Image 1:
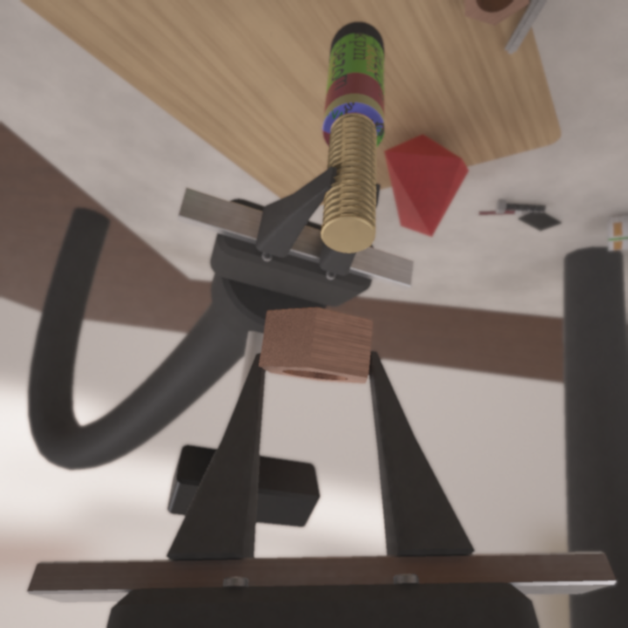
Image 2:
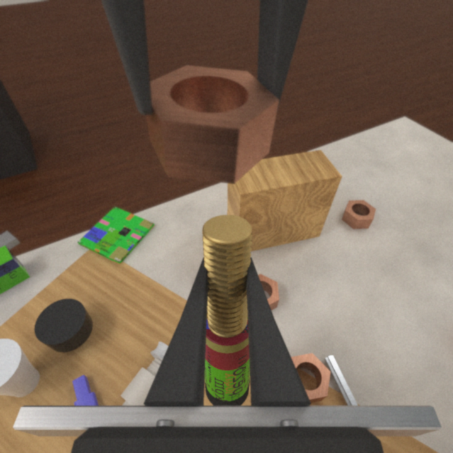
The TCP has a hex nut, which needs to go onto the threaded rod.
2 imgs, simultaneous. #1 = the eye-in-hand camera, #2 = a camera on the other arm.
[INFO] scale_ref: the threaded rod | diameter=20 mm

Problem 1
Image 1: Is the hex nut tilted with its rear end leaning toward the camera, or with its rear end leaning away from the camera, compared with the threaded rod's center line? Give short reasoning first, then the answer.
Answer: Leading end at [321, 322]
10 mm back along its center line: [317, 353]
If it were straight, that would be at [319, 351]
The difference has a component of 3.5 px away from the camera
At about 1.32 px/mm, that's 3.5 / 1.32 = 2.7 mm
Its rear end leans asin(2.7 / 10) = 16° that way, so its leading end points toward the camera
So: away
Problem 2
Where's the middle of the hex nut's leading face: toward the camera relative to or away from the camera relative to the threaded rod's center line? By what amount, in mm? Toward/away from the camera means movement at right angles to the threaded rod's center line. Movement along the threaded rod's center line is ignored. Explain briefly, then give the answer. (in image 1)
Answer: Image 1: leading end at [321, 322], threaded rod at [348, 236]
Image 2: leading end at [209, 147], threaded rod at [227, 227]
Let g be the gap along the axis, d the offset away from image 1's camera, and s the offset to the right in image 1
s ≈ -7.2 mm
In image 1 it looks 27.4 mm out along the axis: 0.76 g + 0.65 d + 0.02 s = 27.4
In image 2 it looks 24.7 mm out along the axis: 0.83 g - 0.52 d + 0.21 s = 24.7
Solving: g = 33.6 mm, d = 3.1 mm
So: away, 3.1 mm
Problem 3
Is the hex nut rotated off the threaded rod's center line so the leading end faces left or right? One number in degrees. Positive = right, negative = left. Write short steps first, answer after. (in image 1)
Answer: Leading end at [321, 322]
10 mm back along its center line: [317, 353]
If it were straight, that would be at [319, 351]
The difference has a component of 1.5 px left
At about 3.2 px/mm, that's 1.5 / 3.2 = 0.5 mm
Its rear end leans asin(0.5 / 10) = 3° that way, so its leading end points right
So: 3
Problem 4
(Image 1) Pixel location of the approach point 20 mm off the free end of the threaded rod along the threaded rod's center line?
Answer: [346, 283]
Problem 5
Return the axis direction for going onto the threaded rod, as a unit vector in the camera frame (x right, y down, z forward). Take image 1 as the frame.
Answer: [0.08, -0.87, 0.49]
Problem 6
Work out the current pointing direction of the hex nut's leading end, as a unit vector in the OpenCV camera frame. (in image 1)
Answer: [0.12, -0.96, 0.24]
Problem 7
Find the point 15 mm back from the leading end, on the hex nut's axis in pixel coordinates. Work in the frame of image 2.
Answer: [209, 100]
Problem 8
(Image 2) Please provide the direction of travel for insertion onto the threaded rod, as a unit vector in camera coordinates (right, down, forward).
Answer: [0.00, 0.83, 0.56]
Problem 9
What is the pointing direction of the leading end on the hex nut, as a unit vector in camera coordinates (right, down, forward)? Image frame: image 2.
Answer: [-0.05, 0.65, 0.76]
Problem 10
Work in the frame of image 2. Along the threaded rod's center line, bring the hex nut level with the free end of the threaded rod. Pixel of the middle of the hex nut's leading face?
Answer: [212, 235]
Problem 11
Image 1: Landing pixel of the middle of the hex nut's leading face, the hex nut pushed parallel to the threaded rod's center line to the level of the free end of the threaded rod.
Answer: [327, 241]
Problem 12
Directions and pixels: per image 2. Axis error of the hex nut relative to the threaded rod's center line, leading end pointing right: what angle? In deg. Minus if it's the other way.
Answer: -3
